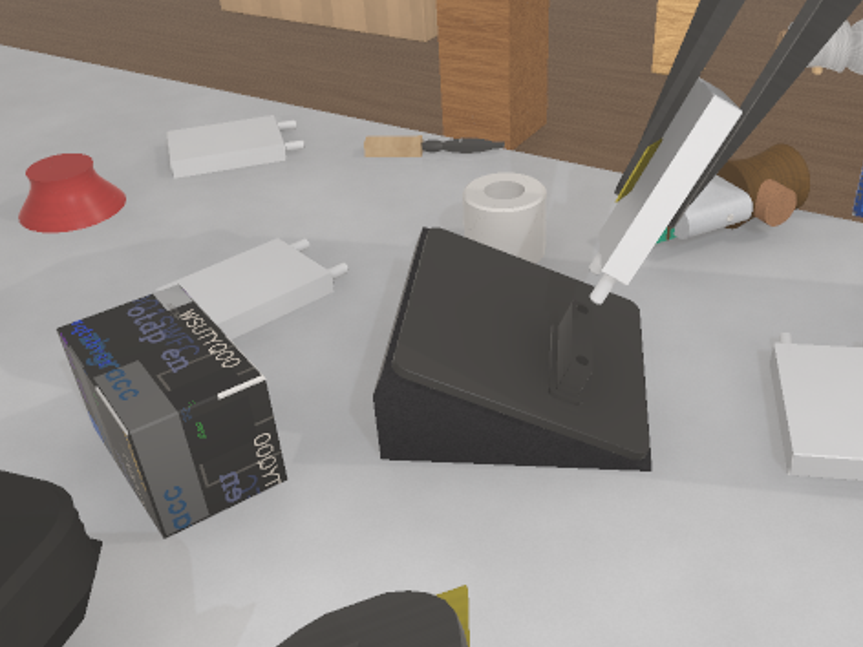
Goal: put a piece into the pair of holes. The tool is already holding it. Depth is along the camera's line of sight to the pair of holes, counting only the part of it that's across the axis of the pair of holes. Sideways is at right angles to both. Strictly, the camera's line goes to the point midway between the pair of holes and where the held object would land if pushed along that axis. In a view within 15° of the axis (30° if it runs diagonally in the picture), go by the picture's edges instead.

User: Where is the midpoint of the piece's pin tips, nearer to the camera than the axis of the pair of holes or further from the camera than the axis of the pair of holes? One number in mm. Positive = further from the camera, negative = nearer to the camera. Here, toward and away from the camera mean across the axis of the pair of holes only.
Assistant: 7.9

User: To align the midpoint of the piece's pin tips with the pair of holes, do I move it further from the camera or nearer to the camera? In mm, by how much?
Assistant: 7.9 mm nearer

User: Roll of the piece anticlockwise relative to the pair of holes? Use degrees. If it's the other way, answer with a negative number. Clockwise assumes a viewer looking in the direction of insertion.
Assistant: -6

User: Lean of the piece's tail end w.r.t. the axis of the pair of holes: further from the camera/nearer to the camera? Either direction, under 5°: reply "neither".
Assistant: Further

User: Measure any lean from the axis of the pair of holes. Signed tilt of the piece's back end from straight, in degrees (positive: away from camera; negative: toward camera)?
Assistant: +13°

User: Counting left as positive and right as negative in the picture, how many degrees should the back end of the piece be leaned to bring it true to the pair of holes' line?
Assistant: 3°

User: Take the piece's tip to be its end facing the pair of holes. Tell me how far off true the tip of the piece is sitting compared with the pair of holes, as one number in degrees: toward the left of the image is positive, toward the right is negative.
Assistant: 3°

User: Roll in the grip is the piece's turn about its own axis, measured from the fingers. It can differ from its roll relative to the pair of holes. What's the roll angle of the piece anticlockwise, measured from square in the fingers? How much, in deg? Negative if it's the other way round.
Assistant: 15

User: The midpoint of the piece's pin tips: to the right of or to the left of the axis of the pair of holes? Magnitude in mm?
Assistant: 4.1 mm left
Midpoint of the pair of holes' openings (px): (582, 333)
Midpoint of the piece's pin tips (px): (594, 286)
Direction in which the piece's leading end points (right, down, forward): [-0.46, 0.77, 0.44]
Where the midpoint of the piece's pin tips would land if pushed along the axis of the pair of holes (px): (577, 315)
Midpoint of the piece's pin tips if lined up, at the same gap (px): (599, 303)
